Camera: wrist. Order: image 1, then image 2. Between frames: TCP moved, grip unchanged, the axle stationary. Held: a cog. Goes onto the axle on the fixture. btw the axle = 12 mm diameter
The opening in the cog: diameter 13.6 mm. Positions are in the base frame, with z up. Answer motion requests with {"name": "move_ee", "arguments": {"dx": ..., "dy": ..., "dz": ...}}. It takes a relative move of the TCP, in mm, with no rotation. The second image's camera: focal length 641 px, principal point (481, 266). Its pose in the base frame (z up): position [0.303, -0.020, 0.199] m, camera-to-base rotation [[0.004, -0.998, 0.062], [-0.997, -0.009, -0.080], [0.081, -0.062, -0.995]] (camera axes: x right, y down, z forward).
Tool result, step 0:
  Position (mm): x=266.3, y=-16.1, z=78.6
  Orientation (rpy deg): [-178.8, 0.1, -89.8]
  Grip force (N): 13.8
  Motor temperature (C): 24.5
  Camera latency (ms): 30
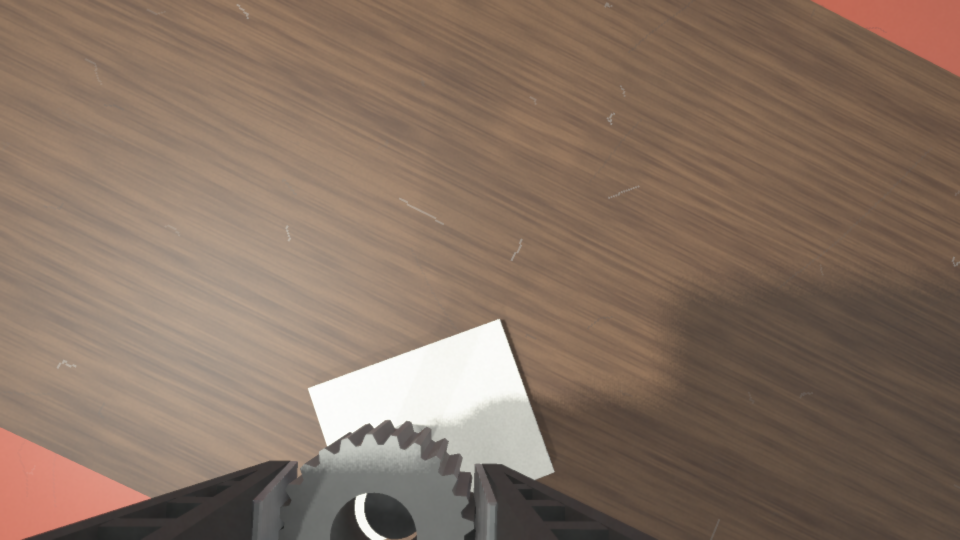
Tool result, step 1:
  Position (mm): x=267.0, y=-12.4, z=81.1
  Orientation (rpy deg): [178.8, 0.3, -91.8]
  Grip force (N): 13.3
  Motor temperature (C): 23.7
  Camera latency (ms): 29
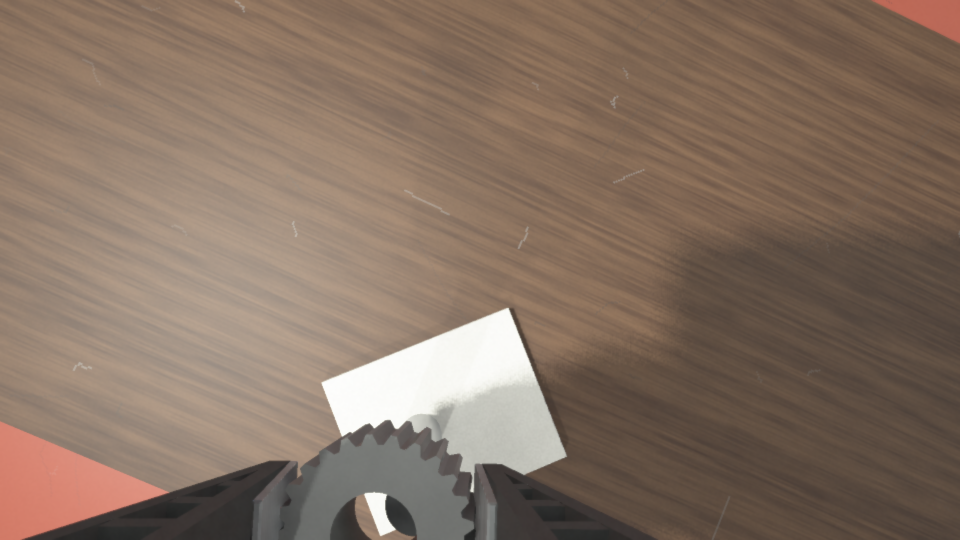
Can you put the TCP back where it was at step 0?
{"name": "move_ee", "arguments": {"dx": -0.7, "dy": -3.7, "dz": -2.5}}
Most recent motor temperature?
23.7 C
